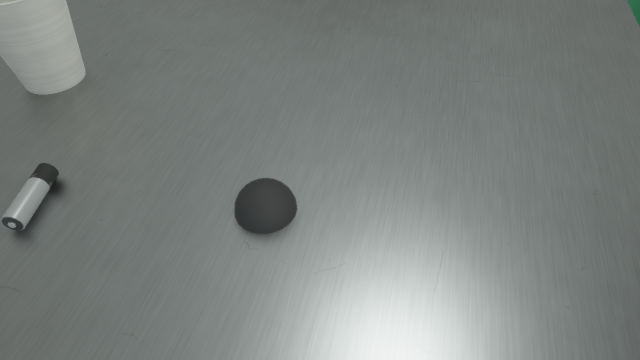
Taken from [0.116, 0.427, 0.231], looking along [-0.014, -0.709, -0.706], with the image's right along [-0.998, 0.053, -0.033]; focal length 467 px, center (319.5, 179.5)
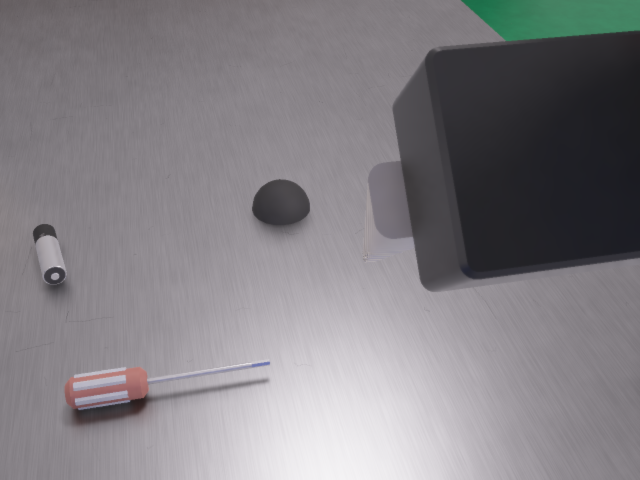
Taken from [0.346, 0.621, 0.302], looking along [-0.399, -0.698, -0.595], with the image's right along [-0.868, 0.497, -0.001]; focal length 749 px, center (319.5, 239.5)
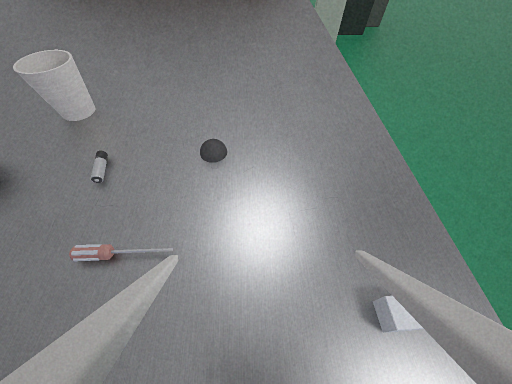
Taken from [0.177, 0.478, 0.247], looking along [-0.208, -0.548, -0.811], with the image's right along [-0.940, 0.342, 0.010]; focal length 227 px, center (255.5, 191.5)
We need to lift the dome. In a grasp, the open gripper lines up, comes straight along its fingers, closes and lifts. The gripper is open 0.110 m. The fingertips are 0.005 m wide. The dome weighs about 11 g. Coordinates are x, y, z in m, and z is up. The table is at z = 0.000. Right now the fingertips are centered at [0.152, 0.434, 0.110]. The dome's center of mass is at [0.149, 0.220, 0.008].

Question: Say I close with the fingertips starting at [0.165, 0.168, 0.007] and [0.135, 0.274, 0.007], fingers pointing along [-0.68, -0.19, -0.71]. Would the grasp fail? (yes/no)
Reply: no
